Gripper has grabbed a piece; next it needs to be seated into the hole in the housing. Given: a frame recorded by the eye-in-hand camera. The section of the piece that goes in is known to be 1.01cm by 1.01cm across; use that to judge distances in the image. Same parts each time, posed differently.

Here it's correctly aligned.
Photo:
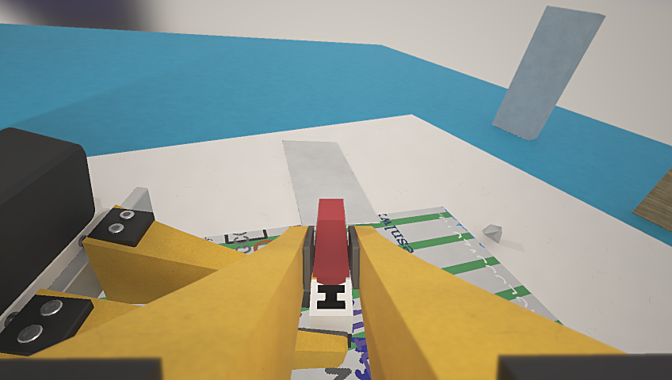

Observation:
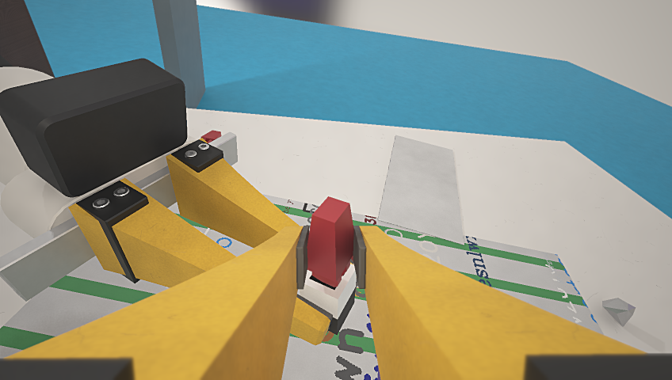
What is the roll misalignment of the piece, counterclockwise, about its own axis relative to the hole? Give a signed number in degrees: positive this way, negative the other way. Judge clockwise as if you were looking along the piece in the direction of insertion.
0.2
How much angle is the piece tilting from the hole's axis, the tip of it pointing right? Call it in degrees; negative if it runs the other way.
0.0
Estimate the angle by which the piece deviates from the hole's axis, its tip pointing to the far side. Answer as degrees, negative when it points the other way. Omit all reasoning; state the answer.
0.0
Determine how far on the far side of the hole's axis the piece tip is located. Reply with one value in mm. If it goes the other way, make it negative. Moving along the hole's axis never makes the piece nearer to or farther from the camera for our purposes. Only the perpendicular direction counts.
-2.9

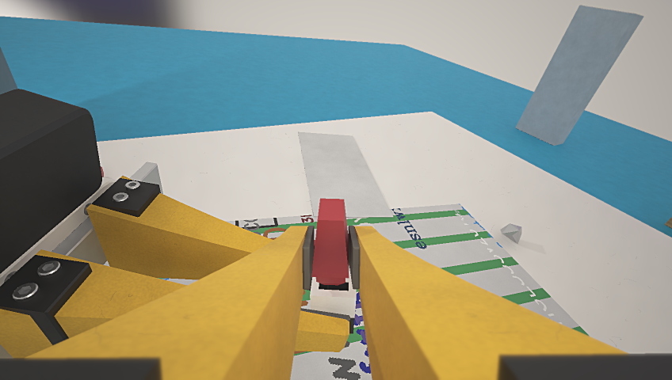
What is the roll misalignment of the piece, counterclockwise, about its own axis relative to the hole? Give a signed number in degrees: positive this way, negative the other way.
1.1
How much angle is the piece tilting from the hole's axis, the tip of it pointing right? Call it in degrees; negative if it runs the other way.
0.0
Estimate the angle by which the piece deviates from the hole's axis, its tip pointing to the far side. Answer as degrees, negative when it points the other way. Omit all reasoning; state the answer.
0.1
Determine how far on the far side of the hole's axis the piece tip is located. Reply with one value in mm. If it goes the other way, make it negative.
-0.9

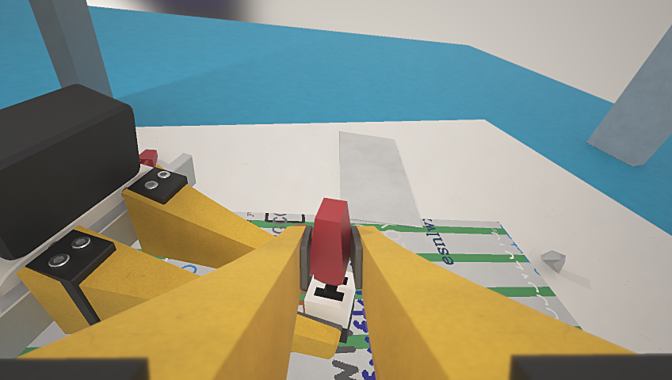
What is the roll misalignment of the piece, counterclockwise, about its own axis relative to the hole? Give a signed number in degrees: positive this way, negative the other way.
0.0
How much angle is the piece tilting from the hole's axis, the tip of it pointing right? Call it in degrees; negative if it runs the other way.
-0.1
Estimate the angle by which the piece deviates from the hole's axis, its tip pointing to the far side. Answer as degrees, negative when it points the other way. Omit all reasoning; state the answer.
0.0
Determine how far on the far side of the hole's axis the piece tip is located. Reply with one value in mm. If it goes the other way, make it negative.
0.2

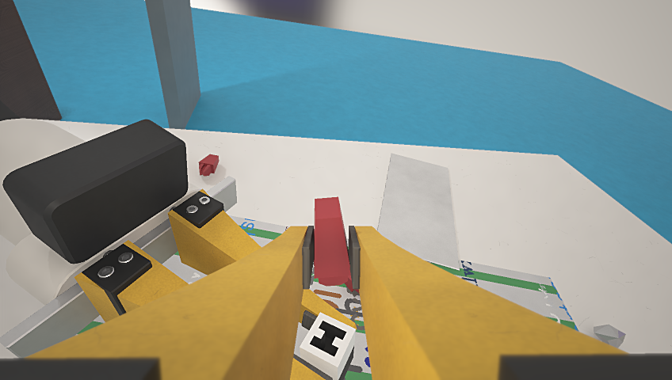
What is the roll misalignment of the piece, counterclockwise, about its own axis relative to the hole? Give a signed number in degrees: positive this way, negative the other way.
30.5
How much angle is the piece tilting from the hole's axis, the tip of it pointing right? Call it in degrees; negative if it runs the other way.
3.4
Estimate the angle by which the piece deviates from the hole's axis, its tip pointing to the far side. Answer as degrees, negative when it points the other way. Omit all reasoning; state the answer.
-1.7
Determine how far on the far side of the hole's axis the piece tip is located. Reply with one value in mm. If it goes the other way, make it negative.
8.8

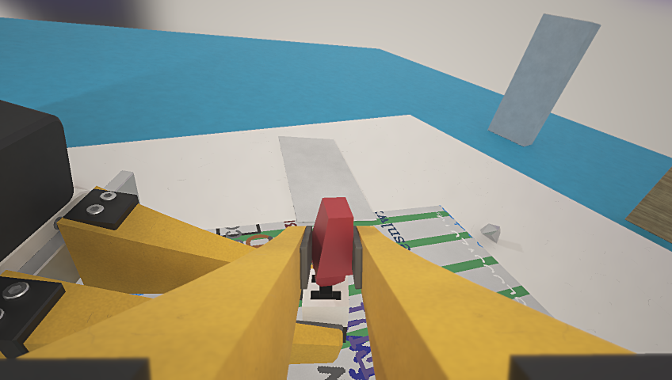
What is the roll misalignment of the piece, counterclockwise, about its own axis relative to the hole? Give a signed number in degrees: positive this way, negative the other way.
11.6
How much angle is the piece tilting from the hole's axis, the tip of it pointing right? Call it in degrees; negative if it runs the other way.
-4.9
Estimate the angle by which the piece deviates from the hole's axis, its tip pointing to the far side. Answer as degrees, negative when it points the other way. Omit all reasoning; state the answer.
-1.9
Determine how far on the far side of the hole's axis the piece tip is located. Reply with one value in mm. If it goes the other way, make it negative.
1.9

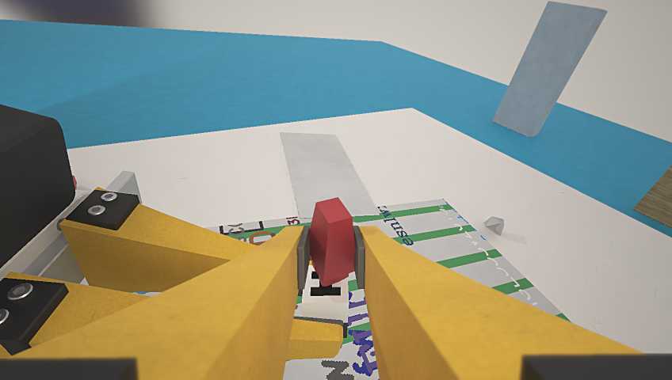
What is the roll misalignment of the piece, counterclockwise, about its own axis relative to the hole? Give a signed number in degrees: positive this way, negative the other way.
23.5
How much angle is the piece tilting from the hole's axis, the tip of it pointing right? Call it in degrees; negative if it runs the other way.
-2.5
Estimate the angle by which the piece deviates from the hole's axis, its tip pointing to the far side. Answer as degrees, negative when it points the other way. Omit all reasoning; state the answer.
0.3
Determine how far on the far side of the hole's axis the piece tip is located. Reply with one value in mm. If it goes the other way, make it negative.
1.5

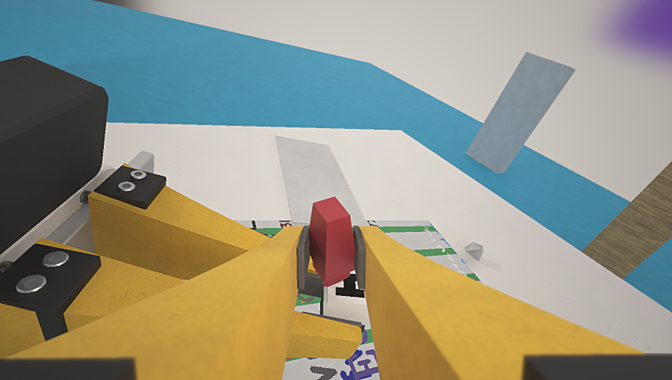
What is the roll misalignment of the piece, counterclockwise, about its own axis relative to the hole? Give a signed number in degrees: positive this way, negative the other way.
25.8
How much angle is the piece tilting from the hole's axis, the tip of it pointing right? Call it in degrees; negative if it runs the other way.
8.2
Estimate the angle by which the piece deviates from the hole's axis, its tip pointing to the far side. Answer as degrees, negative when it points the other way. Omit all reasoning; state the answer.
3.9
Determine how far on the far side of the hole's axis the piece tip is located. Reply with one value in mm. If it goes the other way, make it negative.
-2.2
